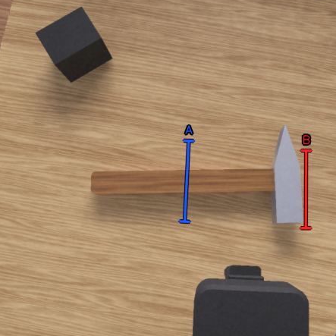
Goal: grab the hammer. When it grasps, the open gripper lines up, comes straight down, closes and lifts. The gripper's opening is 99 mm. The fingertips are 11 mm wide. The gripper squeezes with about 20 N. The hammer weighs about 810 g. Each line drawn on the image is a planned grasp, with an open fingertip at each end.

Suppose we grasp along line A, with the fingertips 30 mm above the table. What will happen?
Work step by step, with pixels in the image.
Open fingertips: [184, 221] and [188, 140]
Way in: clear.
Between the pads: nothing. They close 7 mm short of it.
Answer: The fingers miss it, and close on air.
